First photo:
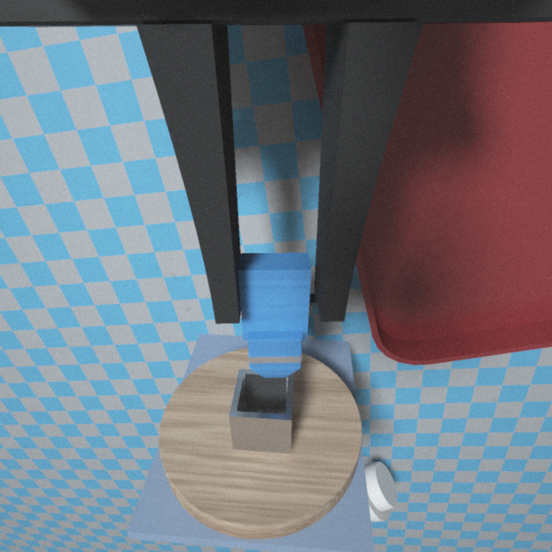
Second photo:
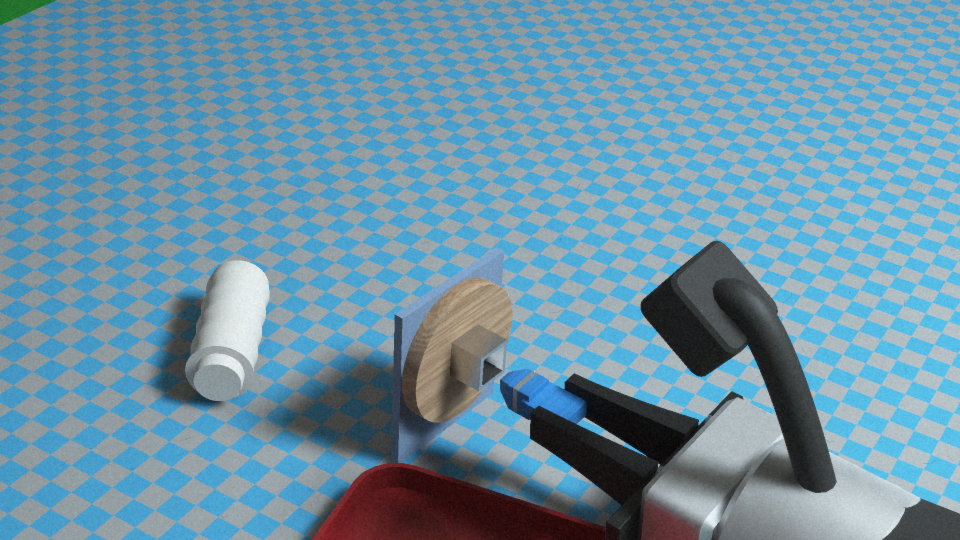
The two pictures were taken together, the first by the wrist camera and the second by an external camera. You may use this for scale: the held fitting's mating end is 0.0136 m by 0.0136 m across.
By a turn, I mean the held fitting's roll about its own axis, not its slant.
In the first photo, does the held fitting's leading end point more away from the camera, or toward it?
Away
